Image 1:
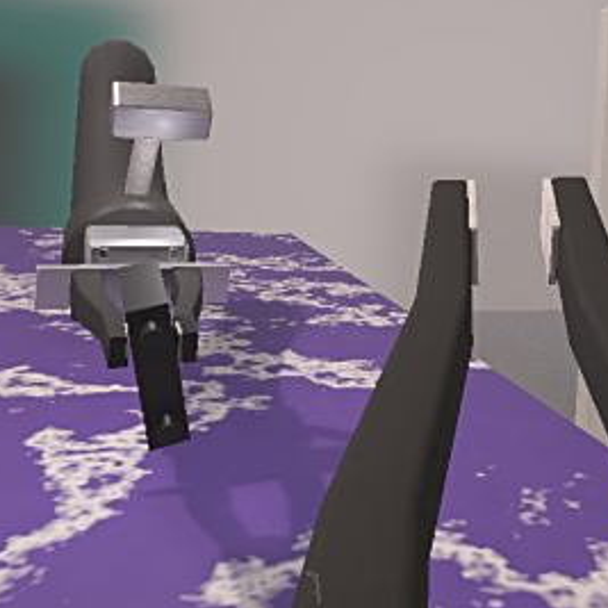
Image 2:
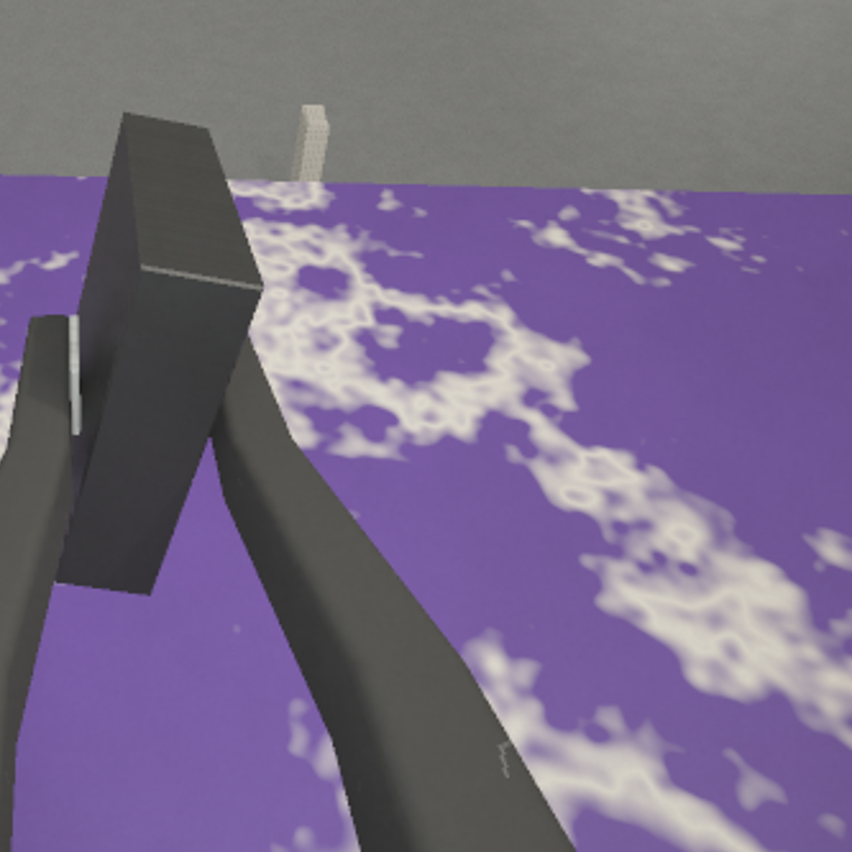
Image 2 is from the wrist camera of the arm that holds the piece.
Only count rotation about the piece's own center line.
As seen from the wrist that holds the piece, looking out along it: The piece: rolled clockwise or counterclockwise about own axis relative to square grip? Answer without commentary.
Clockwise

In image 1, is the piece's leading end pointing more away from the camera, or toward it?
Toward
